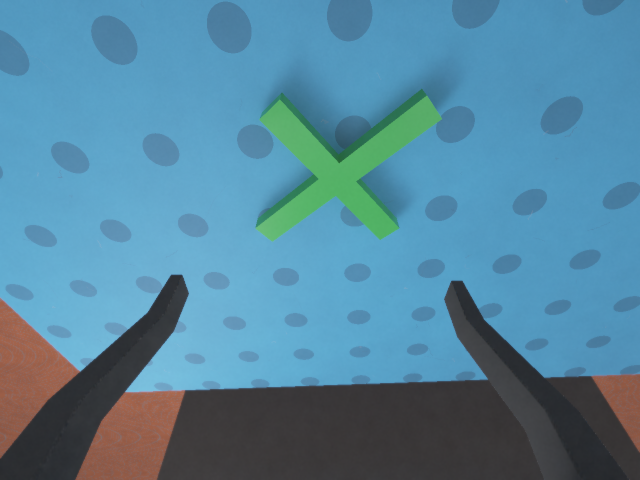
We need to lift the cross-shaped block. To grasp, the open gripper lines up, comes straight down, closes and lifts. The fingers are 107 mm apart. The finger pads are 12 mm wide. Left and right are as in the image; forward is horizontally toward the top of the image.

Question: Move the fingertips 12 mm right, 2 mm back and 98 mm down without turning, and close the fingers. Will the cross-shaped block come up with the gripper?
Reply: Yes.
